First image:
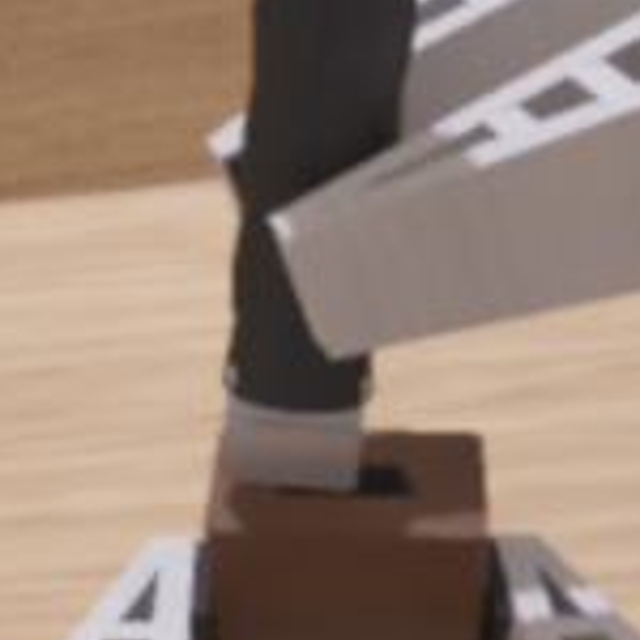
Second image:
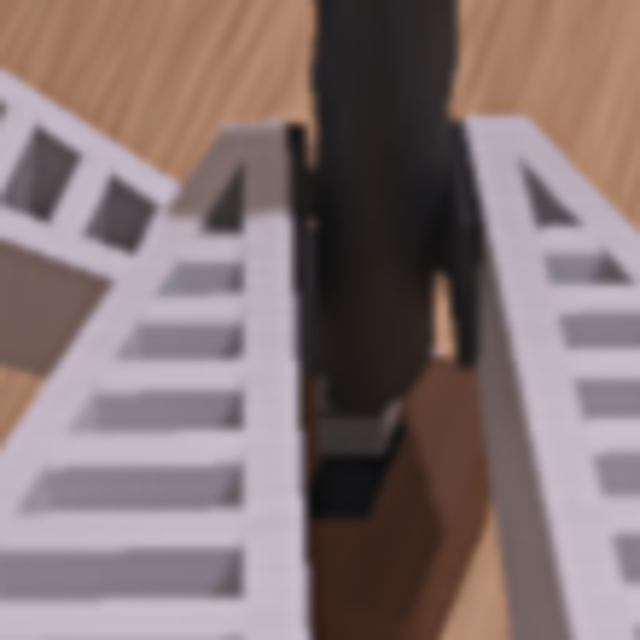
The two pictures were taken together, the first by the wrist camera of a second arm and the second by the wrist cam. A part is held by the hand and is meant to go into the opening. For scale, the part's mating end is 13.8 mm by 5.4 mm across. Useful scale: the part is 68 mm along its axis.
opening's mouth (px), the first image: [348, 478]
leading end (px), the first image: [288, 472]
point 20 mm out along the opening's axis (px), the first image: [350, 308]
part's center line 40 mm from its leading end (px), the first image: [325, 106]
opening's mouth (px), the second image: [354, 463]
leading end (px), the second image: [371, 401]
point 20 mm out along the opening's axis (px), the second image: [360, 324]
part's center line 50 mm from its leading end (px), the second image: [385, 50]
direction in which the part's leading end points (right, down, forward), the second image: [-0.01, 0.61, 0.79]
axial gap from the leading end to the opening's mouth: 1.1 mm
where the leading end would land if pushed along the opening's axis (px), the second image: [370, 408]
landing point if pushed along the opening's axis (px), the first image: [288, 481]
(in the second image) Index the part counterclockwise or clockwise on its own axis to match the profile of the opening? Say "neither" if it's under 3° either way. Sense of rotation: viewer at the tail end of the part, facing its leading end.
neither
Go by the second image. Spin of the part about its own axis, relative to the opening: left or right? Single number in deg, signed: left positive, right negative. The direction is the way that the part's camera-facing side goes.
-1
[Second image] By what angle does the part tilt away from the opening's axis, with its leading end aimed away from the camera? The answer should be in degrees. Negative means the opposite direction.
+6
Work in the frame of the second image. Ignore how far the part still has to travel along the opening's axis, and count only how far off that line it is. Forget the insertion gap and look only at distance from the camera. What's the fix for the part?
Move it toward the camera.
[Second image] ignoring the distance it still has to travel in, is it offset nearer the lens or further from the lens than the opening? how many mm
further from the lens, 6.2 mm
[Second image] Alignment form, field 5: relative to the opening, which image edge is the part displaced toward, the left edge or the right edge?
Right edge
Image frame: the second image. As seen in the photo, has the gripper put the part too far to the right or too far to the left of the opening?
It has put it too far to the right.
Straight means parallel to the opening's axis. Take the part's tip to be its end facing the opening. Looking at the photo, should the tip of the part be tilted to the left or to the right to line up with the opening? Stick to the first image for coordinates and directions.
To the right.
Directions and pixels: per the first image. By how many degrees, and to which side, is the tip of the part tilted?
6° to the left
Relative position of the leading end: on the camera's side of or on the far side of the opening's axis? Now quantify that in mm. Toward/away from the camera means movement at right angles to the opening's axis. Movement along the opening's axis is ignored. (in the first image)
camera's side, 0.4 mm
